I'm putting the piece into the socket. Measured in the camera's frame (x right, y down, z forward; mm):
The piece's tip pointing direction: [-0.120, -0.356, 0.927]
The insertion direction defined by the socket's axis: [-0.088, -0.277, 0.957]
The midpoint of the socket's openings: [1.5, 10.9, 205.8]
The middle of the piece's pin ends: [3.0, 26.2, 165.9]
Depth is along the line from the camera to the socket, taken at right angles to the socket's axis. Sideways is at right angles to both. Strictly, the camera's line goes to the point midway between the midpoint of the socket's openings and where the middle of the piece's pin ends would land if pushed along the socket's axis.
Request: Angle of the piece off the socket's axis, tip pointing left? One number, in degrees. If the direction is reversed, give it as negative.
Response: 0.6

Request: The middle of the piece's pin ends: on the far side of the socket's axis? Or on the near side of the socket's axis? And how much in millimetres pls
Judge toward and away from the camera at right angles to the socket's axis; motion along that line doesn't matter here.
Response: far side, 2.9 mm

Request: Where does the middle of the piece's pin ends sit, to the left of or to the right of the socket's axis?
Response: left

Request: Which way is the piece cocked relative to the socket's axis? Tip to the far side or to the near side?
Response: near side
